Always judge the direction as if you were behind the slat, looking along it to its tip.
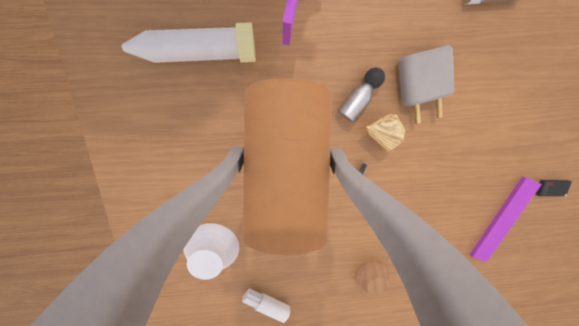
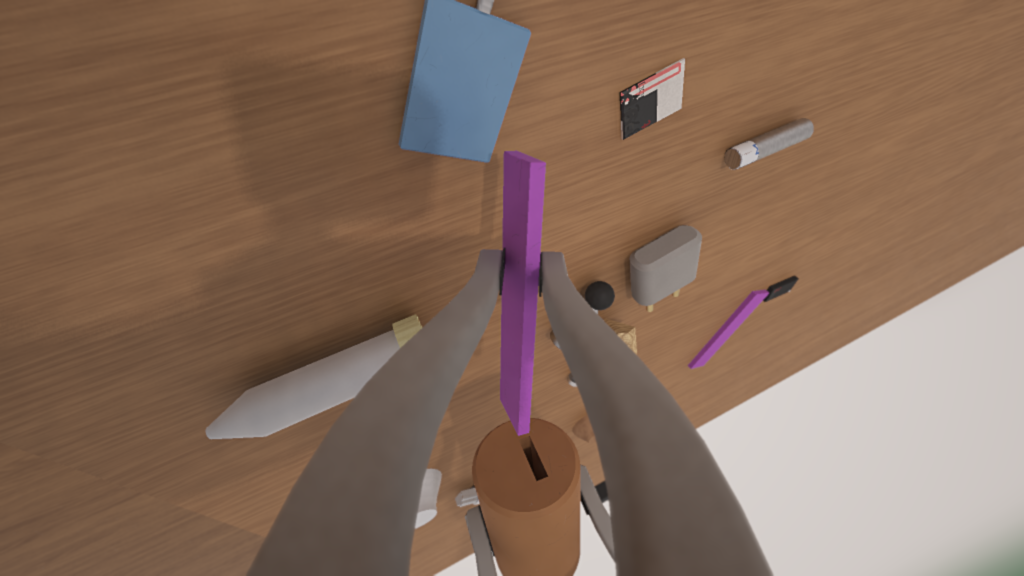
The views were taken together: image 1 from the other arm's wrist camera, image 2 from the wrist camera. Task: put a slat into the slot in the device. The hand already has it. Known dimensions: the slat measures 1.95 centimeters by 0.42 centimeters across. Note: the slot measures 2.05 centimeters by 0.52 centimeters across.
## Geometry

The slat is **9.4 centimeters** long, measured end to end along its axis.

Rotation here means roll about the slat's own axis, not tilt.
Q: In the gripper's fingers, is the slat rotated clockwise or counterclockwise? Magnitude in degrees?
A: 23° counterclockwise
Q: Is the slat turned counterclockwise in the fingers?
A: yes
